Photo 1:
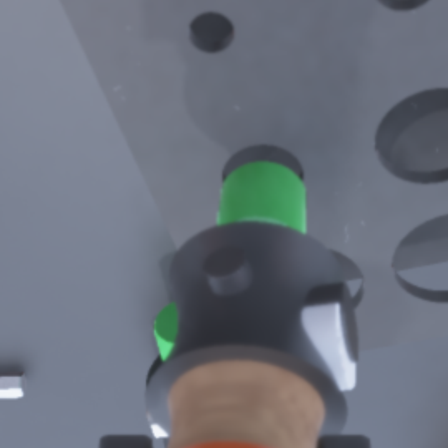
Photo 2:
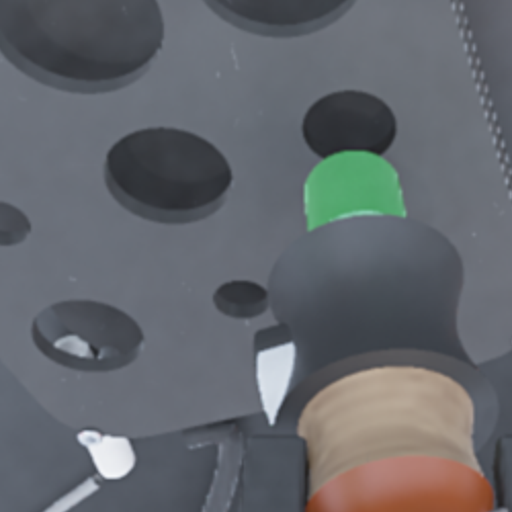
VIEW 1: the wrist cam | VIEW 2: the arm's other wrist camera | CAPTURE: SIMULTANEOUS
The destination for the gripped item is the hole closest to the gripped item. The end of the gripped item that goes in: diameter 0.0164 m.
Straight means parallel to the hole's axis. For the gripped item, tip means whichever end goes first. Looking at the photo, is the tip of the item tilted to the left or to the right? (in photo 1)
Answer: To the right.

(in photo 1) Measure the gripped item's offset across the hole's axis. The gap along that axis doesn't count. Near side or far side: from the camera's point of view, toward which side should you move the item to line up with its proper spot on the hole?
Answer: Far side
